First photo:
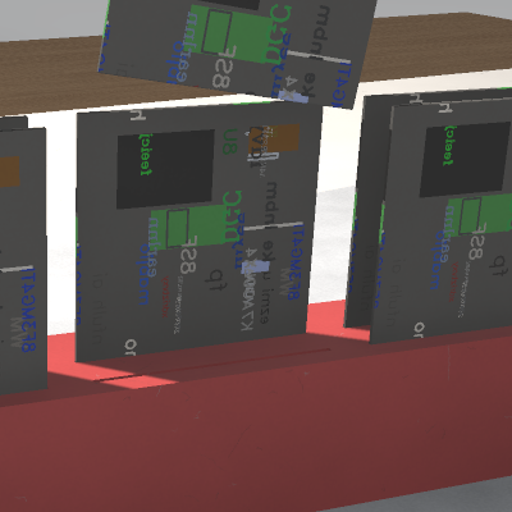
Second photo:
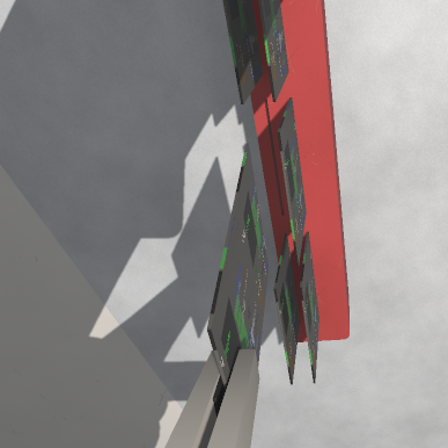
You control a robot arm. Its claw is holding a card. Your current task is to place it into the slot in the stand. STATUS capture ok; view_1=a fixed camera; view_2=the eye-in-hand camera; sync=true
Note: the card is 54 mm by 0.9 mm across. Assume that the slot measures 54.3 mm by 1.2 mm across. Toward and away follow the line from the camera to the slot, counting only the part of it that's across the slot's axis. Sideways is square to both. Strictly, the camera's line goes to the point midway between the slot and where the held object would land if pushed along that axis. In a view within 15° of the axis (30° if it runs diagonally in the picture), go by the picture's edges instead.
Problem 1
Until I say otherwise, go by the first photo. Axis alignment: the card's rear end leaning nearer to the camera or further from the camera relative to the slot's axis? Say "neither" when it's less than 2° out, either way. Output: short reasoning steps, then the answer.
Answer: If it were straight, the card would be seen about 80° from end-on
It's seen about 85° from end-on
Its rear end leans 85 - 80 = 5° further from the camera, so its tip points nearer to the camera
Answer: Further
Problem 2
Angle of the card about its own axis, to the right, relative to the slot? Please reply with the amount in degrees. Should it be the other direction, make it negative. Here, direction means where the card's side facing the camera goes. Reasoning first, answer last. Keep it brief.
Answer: Across its tip, its midline runs from [104, 73] to [345, 108]
Matched to the slot, that would run from [106, 74] to [342, 108]
So it's rolled about 3° to the left
Answer: -3
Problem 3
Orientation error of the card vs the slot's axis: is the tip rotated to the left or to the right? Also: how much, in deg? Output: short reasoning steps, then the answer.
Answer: Tip at [229, 92]
10 mm back along its center line: [239, 38]
If it were straight, that would be at [232, 38]
The difference has a component of 7.7 px to the right
At about 5.32 px/mm, that's 7.7 / 5.32 = 1.4 mm
Its rear end leans asin(1.4 / 10) = 8° that way, so its tip points to the left
Answer: 8° left
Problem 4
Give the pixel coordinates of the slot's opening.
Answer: [216, 364]
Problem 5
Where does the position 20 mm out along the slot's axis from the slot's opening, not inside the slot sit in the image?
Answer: [220, 272]
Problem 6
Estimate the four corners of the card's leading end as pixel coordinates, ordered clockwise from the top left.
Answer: [103, 73], [344, 108], [346, 109], [105, 74]
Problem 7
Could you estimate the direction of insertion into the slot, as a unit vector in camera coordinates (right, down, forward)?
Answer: [-0.02, 0.92, 0.39]
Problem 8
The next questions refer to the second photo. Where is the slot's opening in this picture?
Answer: [274, 160]
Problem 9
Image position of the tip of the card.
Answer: [258, 211]
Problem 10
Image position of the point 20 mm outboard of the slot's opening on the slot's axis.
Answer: [269, 176]
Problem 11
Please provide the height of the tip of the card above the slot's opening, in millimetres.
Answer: 56.2
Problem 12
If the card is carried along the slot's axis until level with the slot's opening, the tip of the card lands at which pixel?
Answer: [274, 160]
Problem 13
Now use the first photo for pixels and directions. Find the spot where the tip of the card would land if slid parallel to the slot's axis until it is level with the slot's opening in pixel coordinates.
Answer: [216, 364]
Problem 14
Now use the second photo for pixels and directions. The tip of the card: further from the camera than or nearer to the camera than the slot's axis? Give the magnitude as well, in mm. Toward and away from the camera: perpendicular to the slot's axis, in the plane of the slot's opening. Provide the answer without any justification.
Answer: 0.0 mm
